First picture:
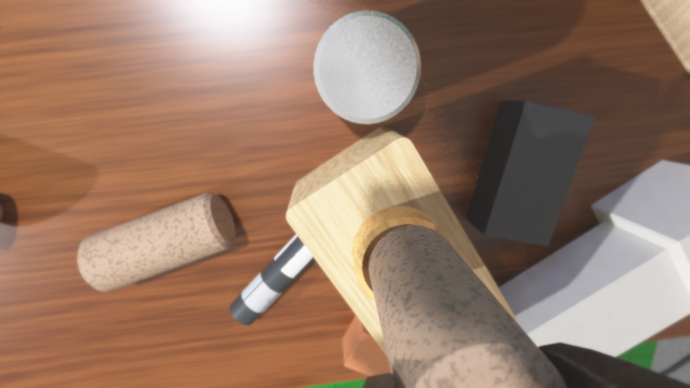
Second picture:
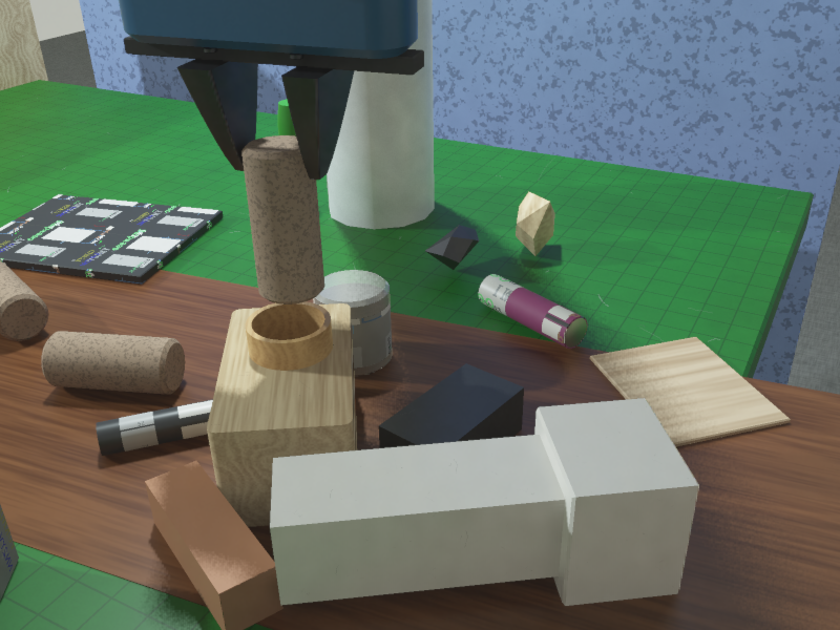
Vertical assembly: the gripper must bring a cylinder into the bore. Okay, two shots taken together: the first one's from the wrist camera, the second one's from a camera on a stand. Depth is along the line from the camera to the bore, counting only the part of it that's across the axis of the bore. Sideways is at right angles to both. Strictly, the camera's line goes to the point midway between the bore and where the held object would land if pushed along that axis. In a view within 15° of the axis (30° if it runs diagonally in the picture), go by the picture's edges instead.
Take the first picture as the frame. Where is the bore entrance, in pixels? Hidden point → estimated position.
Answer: (405, 264)

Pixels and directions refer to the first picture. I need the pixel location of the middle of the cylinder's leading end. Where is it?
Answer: (410, 264)

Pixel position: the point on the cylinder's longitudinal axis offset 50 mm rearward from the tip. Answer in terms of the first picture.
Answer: (464, 371)

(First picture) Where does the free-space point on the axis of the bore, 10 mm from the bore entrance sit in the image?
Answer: (411, 278)

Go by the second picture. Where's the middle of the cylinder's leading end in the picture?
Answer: (292, 291)

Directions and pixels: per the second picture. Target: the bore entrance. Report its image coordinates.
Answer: (288, 321)

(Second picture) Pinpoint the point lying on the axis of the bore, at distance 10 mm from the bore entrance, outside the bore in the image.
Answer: (285, 300)

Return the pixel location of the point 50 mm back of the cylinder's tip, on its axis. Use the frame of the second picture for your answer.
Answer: (280, 175)

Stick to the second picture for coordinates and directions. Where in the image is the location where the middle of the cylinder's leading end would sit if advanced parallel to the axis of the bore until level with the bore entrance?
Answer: (294, 314)

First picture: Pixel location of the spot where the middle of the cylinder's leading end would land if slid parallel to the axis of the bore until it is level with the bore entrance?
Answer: (403, 250)

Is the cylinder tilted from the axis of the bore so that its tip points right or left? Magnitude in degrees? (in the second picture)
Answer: 0 deg

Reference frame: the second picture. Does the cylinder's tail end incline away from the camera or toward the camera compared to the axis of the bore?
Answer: Away

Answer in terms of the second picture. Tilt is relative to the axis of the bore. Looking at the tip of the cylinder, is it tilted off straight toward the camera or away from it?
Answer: Toward

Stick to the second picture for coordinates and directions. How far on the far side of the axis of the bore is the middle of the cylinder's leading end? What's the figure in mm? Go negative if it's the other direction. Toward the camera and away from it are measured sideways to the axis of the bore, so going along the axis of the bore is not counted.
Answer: 4.9

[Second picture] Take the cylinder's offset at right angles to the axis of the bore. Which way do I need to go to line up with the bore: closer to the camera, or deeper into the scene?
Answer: Closer to the camera.
